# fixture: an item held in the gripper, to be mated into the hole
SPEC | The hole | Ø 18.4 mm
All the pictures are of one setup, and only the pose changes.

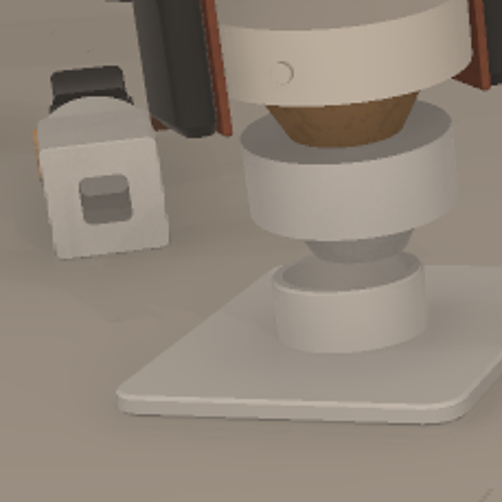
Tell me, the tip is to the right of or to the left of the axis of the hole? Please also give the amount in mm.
right, 2.2 mm

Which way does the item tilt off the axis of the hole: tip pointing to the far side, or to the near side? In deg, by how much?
far side, 5°

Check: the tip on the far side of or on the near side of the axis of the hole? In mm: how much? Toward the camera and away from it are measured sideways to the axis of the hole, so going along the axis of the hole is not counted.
far side, 0.9 mm

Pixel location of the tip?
[360, 245]

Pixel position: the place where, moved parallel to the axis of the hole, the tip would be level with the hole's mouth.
[362, 266]

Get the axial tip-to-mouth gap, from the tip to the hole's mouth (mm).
3.1 mm

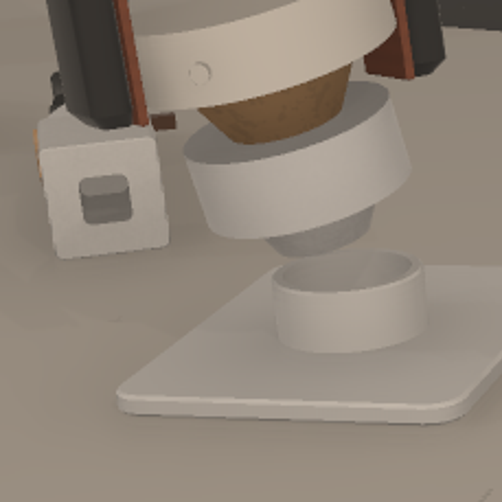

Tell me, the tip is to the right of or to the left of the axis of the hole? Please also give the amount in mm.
left, 2.7 mm

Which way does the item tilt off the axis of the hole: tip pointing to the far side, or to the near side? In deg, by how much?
far side, 4°

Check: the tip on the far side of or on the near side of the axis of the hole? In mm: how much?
near side, 2.1 mm

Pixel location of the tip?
[324, 236]

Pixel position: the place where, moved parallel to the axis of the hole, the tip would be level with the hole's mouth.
[328, 275]

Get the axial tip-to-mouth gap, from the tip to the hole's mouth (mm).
5.8 mm

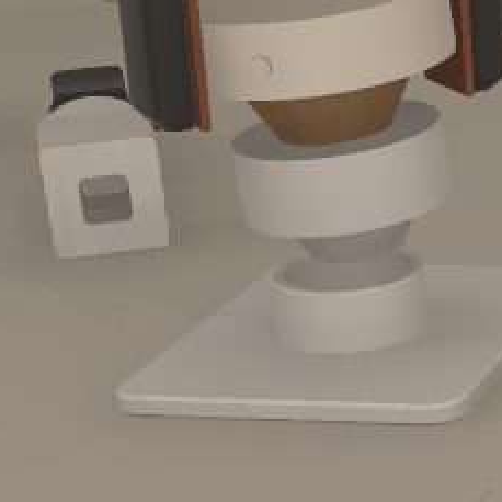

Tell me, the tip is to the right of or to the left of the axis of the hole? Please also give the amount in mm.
right, 1.8 mm

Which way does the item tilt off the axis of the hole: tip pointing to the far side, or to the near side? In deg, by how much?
far side, 1°

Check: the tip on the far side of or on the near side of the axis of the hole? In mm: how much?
far side, 0.6 mm

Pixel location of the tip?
[357, 246]

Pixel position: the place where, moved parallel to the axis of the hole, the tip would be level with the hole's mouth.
[359, 267]

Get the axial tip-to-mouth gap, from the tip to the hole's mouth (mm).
3.1 mm

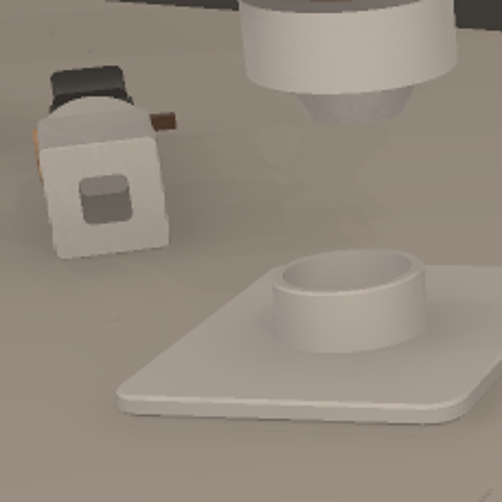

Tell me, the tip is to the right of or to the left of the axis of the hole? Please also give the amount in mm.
right, 3.9 mm

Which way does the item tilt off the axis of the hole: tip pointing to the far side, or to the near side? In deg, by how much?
far side, 3°

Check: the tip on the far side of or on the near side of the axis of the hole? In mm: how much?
far side, 3.9 mm

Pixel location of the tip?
[356, 111]

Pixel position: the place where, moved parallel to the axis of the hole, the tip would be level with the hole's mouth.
[373, 259]

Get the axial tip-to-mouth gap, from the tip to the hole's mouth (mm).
21.7 mm

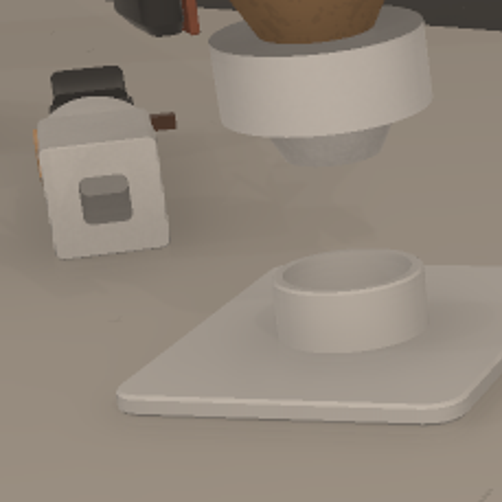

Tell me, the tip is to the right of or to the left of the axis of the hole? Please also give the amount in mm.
right, 0.1 mm

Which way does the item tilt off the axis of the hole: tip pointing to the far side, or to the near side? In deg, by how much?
far side, 2°

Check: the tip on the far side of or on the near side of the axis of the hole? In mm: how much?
0.0 mm

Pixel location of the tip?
[333, 152]

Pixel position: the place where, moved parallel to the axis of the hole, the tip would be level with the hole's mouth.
[347, 269]

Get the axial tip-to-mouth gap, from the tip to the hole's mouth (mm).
17.1 mm

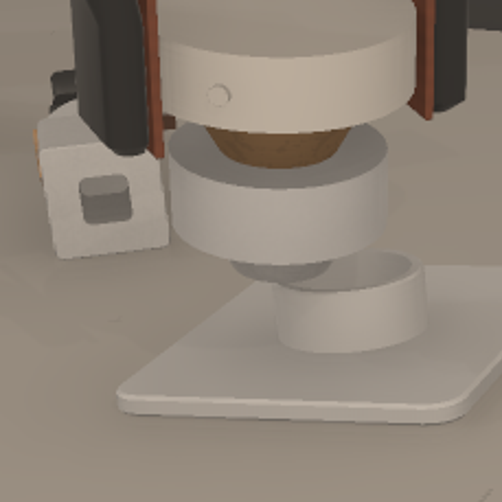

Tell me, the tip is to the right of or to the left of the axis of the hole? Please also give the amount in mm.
left, 9.0 mm

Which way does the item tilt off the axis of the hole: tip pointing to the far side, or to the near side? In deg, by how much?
far side, 9°

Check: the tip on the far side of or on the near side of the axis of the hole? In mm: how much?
near side, 5.3 mm

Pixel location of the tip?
[281, 261]

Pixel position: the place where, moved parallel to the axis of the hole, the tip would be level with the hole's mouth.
[284, 287]

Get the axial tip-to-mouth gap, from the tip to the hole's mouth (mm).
3.7 mm
